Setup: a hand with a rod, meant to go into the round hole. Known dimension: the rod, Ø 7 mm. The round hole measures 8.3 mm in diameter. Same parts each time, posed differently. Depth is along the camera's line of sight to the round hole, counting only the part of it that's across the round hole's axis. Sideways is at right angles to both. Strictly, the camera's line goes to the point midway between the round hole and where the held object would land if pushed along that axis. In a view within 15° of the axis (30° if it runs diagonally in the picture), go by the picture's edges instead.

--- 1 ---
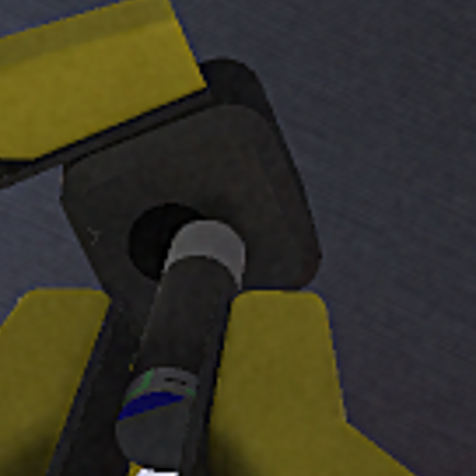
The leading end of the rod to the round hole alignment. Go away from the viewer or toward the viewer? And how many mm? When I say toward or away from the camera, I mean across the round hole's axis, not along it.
Toward, 1.0 mm

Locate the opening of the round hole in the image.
[171, 244]

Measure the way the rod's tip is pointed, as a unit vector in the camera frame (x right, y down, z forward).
[-0.01, -0.43, 0.90]

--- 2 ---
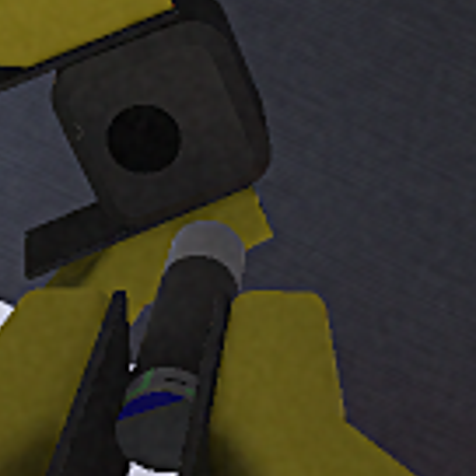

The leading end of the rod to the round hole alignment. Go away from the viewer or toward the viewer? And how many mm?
Toward, 0.5 mm

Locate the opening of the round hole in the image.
[143, 139]

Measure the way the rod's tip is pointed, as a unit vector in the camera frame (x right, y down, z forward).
[-0.01, -0.43, 0.90]

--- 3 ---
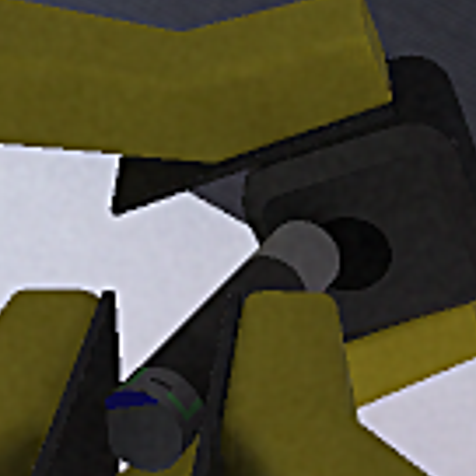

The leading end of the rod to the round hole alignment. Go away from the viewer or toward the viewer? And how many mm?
Away, 0.4 mm

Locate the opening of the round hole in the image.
[347, 254]

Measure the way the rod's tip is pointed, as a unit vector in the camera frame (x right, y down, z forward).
[0.33, -0.42, 0.84]

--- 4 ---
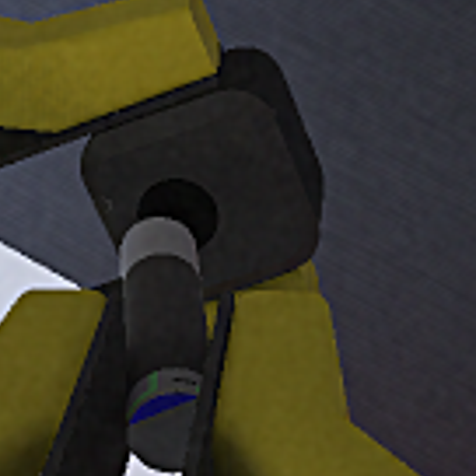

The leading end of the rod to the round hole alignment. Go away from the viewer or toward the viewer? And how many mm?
Away, 1.5 mm

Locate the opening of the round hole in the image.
[177, 216]

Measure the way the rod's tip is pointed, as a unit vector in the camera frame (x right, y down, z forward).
[-0.18, -0.44, 0.88]

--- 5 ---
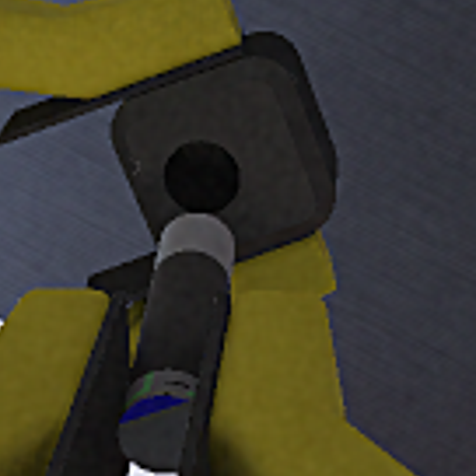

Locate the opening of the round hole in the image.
[202, 177]

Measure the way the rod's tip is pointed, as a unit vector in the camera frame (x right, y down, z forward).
[-0.04, -0.45, 0.89]

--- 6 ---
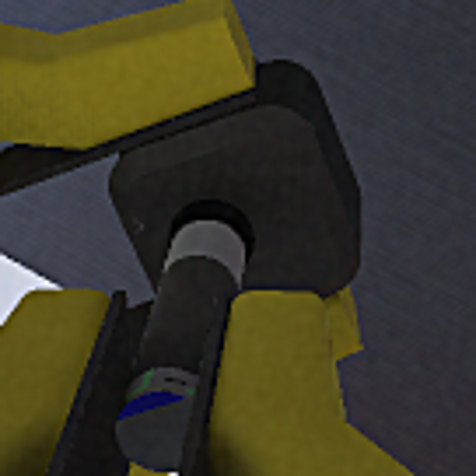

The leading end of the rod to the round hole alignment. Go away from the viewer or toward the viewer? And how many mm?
0.0 mm

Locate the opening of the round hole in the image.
[211, 238]

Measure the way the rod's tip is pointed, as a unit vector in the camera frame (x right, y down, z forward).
[-0.01, -0.43, 0.90]
